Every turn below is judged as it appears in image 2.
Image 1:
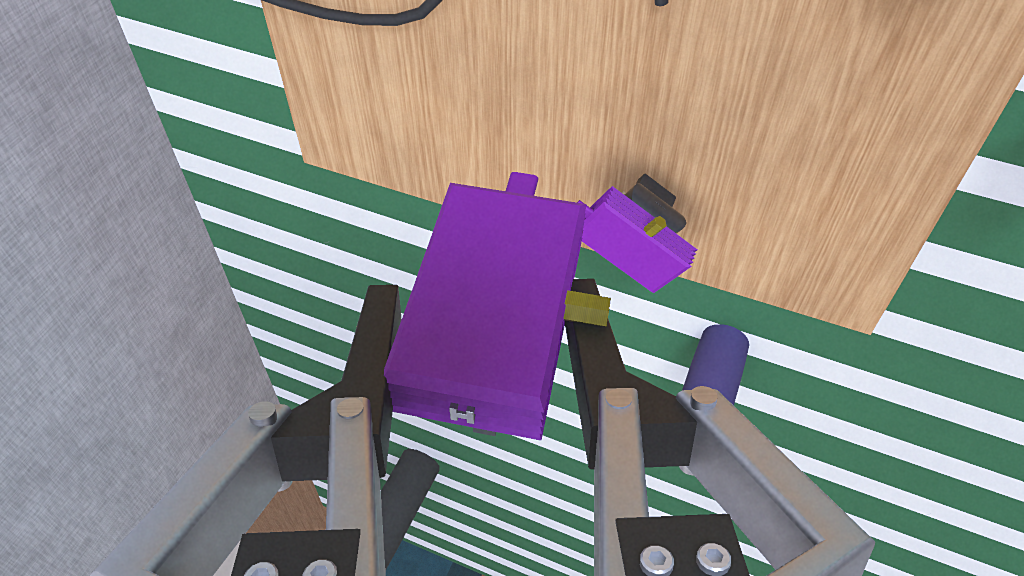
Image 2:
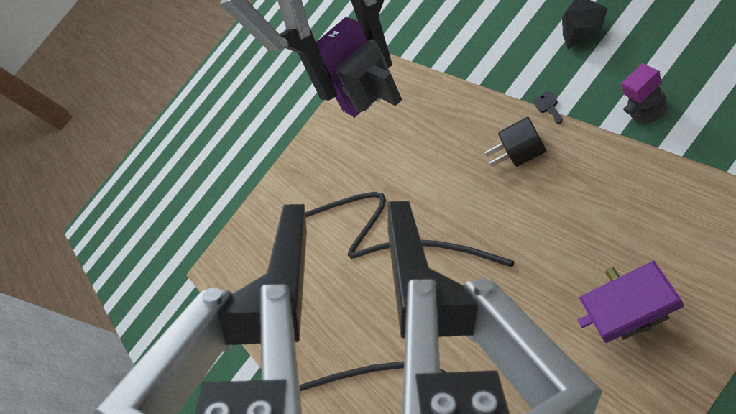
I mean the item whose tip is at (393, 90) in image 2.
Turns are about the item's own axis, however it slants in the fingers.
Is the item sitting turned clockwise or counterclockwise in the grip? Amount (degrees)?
counterclockwise, 14°

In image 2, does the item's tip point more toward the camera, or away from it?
toward

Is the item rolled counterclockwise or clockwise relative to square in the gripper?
counterclockwise

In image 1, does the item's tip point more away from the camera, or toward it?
away
